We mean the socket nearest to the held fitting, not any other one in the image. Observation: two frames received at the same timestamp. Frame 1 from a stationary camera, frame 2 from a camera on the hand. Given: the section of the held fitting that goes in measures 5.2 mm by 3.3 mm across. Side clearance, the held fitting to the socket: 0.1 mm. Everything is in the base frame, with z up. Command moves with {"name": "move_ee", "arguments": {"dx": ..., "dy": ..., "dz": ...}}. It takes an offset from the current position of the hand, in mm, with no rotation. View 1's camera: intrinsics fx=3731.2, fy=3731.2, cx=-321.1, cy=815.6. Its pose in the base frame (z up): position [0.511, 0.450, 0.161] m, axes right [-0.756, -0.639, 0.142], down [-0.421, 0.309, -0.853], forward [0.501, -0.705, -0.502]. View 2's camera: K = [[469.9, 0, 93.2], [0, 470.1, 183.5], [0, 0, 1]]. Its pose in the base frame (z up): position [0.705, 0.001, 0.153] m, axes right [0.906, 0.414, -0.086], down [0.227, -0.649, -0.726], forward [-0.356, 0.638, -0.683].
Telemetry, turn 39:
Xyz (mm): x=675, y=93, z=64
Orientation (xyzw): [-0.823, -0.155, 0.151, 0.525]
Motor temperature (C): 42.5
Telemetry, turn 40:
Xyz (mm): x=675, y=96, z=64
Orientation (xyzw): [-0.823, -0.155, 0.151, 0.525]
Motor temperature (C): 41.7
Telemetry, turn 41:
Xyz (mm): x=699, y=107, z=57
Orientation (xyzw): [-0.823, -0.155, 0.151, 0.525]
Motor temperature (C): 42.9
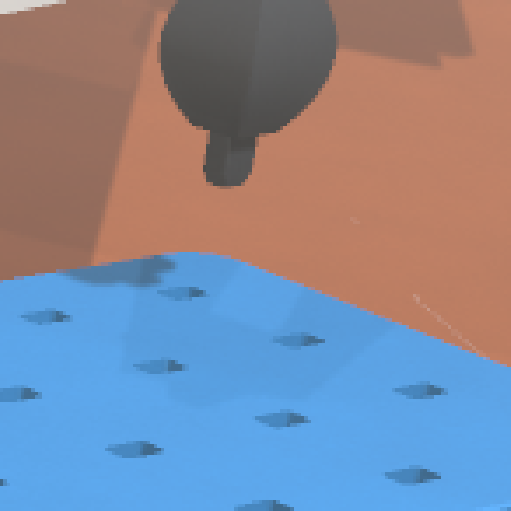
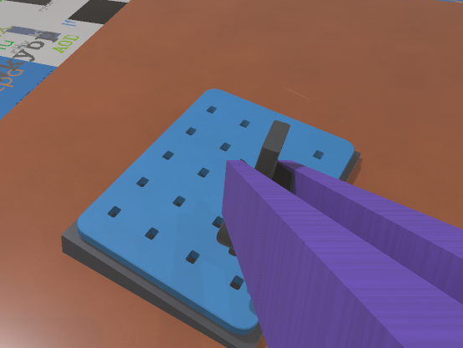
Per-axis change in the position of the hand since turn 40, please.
x=24, y=11, z=-7
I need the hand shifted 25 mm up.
{"name": "move_ee", "arguments": {"dx": 0, "dy": 0, "dz": 25}}
